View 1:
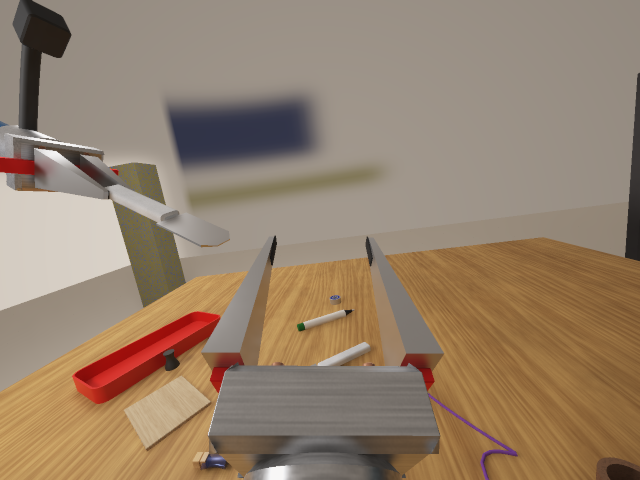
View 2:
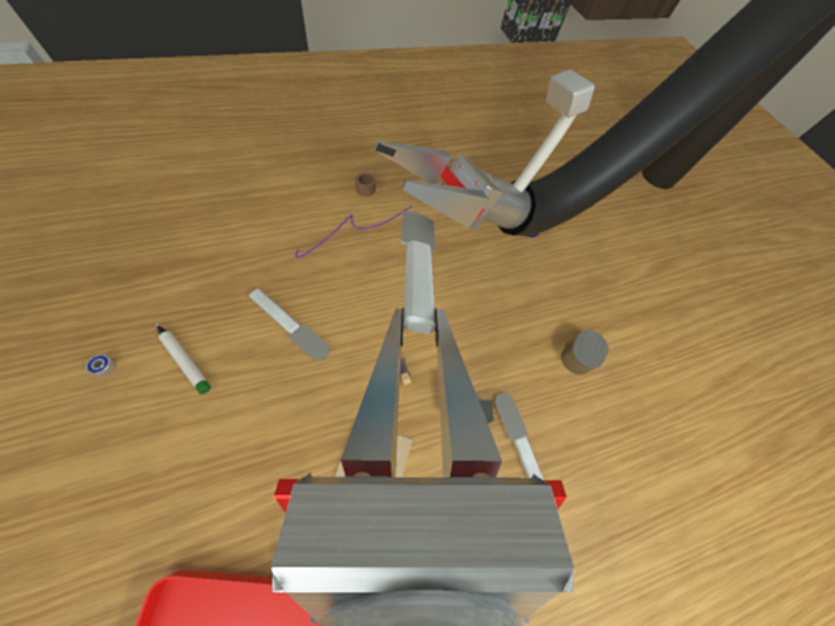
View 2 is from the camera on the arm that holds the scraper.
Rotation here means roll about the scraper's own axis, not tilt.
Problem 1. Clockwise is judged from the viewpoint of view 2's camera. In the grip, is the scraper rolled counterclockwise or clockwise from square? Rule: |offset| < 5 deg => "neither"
clockwise
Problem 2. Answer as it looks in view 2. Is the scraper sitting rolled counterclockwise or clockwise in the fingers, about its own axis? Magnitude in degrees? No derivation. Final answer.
18 deg clockwise
